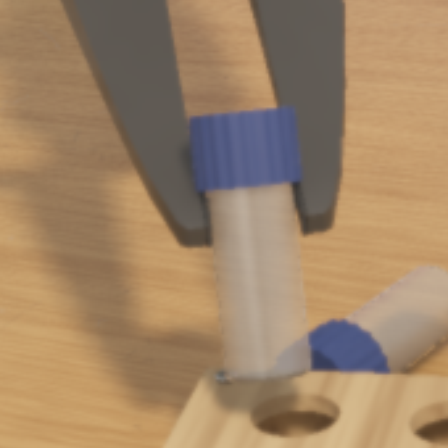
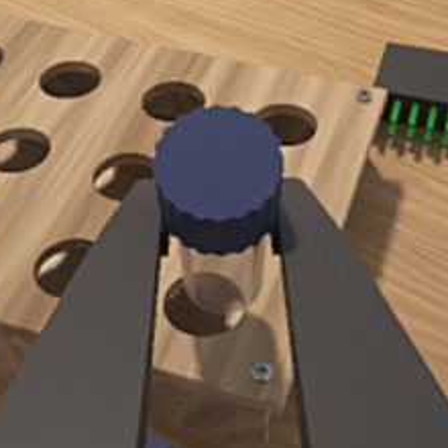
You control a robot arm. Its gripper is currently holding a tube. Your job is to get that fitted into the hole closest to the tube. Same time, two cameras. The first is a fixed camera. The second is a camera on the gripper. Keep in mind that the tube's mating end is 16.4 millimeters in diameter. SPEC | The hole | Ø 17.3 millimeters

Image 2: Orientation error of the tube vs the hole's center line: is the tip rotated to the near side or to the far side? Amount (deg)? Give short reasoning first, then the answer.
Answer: If it were straight, the tube would be seen about 40° from end-on
It's seen about 21° from end-on
Its upper end leans 40 - 21 = 19° to the near side, so its tip points to the far side
Answer: 19° to the far side

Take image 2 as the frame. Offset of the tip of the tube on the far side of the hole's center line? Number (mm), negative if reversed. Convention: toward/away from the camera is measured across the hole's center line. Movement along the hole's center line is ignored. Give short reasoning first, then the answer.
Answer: Image 2: tip at (223, 277), hole at (203, 303)
Image 1: tip at (268, 376), hole at (295, 414)
Let g be the gap along the axis, d the offset away from image 2's camera, and s the offset to the right in image 2
s ≈ 4.3 mm
In image 2 it looks 5.0 mm out along the axis: 0.62 g + 0.79 d - 0.01 s = 5.0
In image 1 it looks 7.6 mm out along the axis: 0.88 g - 0.47 d - 0.04 s = 7.6
Solving: g = 8.6 mm, d = -0.4 mm
Answer: -0.4

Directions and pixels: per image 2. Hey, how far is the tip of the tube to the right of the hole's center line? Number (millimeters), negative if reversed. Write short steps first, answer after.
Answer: Tip at (223, 277), hole at (203, 303)
Gap along the axis ≈ 8.6 mm
Pushed straight in, it lands at (223, 304)
Its miss has a component of 20.4 px right
Scale that way ≈ 4.74 px/mm
Offset = 20.4 / 4.74 = 4.3 mm
Answer: 4.3
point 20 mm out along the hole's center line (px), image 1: (286, 319)
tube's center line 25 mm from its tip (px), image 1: (255, 244)
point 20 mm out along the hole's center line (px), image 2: (201, 239)
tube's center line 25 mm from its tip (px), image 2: (221, 227)
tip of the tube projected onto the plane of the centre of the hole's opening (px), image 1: (272, 416)

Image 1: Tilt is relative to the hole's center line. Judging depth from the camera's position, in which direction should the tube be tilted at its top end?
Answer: Toward the camera's position
